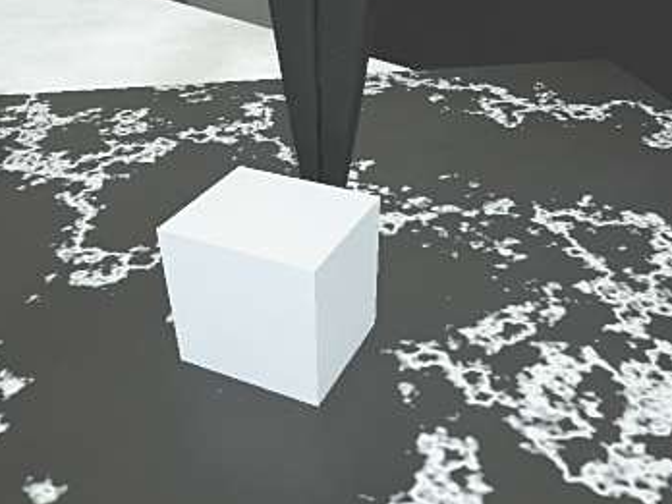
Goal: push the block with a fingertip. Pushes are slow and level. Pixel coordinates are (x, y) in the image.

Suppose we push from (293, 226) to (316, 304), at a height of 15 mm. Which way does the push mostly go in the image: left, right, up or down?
down

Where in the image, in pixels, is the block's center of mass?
(277, 281)

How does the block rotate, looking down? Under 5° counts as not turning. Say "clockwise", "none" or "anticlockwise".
clockwise
